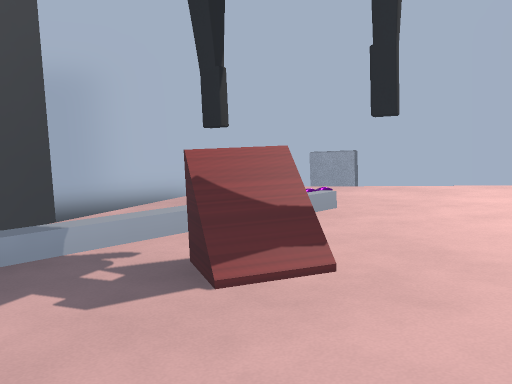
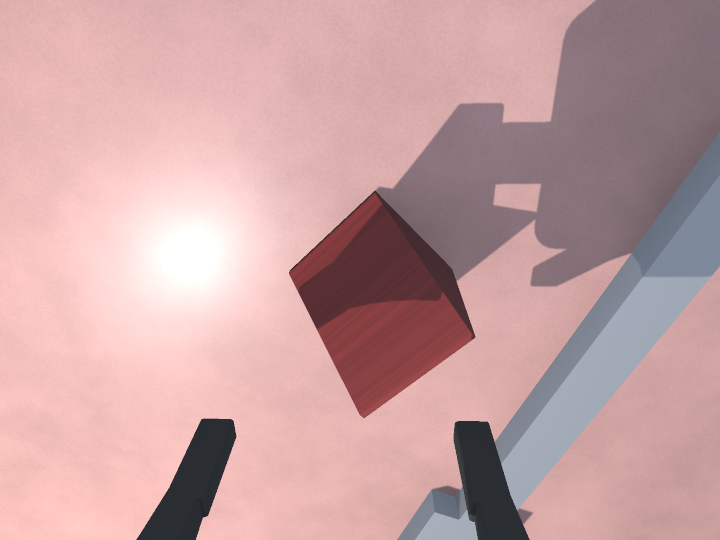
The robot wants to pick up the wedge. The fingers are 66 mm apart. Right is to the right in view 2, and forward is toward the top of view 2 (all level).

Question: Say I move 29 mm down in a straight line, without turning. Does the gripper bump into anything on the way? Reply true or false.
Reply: false
